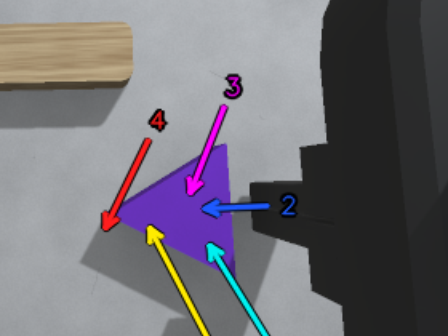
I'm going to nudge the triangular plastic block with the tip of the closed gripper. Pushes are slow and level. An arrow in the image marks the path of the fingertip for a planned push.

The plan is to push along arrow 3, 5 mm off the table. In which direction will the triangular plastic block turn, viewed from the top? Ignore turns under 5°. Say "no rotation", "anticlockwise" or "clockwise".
clockwise
